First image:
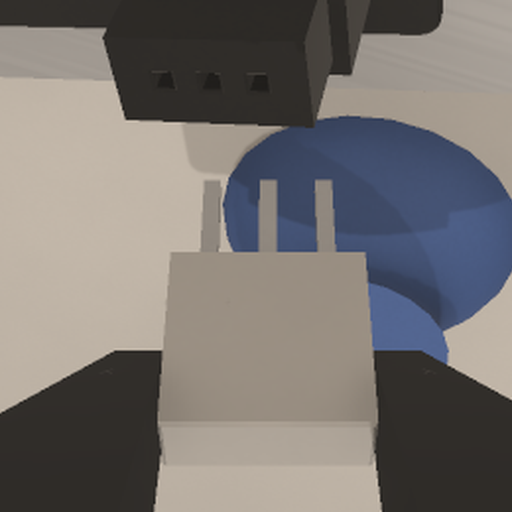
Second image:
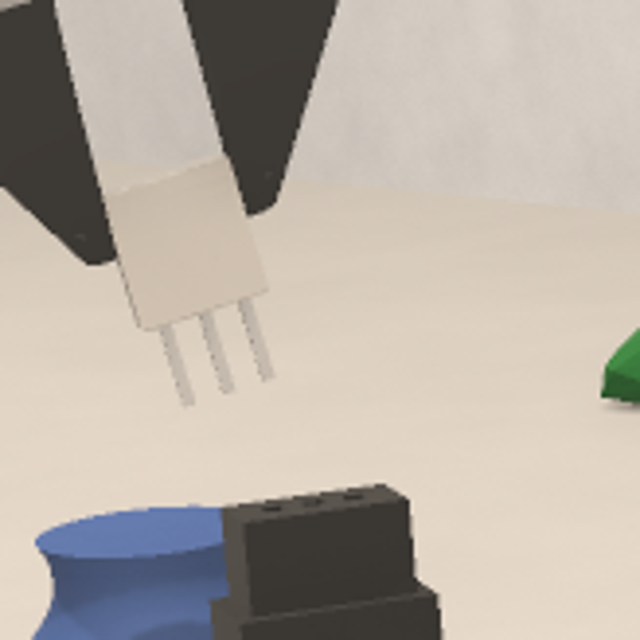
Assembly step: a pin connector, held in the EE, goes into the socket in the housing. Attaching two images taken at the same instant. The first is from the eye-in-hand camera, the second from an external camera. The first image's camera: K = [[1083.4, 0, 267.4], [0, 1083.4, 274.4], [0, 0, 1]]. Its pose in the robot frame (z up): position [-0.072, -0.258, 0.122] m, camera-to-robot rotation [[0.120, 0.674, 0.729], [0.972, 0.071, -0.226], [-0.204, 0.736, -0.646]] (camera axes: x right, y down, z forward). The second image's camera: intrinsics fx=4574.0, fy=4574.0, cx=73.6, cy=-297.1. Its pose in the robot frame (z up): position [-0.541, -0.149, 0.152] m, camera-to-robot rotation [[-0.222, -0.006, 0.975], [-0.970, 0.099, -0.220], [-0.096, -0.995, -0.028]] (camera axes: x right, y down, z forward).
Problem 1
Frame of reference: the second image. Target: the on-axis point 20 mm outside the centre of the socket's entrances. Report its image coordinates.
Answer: [298, 340]
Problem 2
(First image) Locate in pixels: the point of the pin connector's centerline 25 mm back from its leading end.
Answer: [267, 415]
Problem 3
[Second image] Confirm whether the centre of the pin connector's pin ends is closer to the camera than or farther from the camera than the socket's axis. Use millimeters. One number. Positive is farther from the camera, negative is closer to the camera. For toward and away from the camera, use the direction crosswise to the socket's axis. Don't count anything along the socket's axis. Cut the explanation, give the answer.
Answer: -2.4
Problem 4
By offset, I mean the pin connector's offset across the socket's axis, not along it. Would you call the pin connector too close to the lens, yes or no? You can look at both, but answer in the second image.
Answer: Yes
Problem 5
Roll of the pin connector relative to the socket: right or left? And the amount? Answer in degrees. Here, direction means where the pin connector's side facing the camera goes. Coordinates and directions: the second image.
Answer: left, 7°
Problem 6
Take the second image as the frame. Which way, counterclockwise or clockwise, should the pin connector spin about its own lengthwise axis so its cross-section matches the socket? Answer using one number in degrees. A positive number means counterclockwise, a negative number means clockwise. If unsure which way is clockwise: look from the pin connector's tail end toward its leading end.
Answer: 7
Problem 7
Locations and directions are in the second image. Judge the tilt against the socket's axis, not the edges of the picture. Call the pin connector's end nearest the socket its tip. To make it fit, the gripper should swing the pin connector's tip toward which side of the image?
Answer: Left
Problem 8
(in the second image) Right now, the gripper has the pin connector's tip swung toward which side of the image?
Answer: Right
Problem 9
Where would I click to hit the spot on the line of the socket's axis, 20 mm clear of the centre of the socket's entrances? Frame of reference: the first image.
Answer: [157, 219]
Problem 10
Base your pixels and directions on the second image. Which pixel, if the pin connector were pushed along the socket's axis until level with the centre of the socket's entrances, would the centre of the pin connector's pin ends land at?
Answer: [240, 513]
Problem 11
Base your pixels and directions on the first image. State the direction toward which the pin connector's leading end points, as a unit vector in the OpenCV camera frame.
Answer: [0.00, -0.76, 0.65]
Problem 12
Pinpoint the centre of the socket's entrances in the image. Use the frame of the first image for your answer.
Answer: [209, 83]
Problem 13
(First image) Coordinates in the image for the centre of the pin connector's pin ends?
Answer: [267, 186]
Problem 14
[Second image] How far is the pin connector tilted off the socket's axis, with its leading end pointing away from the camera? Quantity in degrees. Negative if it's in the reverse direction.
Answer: 1
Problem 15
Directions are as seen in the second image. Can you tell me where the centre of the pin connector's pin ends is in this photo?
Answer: [229, 392]
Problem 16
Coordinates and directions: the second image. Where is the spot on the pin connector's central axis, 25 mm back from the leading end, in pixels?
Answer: [168, 196]
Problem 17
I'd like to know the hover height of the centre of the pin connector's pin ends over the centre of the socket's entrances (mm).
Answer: 14.9 mm
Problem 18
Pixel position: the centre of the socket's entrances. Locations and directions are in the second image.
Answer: [314, 503]
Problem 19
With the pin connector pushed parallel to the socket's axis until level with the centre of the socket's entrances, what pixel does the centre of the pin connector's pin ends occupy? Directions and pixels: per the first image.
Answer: [298, 85]
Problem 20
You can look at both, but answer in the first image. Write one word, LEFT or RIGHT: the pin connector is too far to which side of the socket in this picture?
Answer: RIGHT
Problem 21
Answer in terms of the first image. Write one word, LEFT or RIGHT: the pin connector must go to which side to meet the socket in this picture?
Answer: LEFT
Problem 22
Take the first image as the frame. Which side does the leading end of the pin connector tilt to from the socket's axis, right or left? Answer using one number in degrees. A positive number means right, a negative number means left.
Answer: -12
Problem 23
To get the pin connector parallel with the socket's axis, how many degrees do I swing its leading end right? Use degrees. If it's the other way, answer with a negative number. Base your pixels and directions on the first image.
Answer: 12
